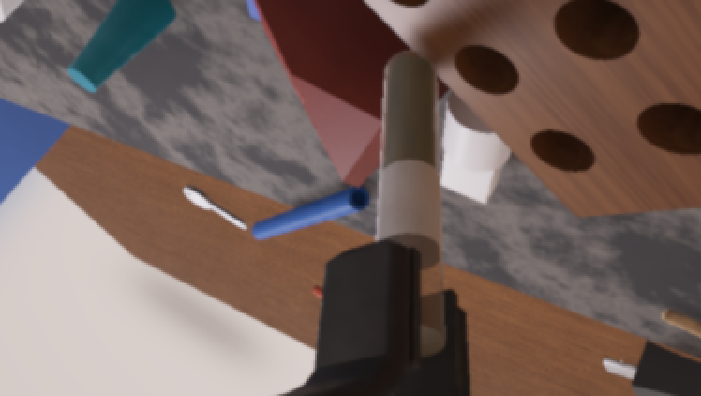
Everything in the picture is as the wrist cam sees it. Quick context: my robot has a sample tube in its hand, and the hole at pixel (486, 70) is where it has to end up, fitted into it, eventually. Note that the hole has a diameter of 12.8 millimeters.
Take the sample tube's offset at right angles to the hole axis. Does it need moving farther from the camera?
No.
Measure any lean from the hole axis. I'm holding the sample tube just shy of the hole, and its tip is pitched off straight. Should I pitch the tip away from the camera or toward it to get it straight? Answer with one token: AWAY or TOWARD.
TOWARD
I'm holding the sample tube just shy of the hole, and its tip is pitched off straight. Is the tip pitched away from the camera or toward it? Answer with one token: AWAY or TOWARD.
AWAY
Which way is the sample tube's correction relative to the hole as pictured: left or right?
Right
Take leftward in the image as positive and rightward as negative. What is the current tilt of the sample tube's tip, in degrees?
21°
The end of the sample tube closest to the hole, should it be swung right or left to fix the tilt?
It should be swung right.
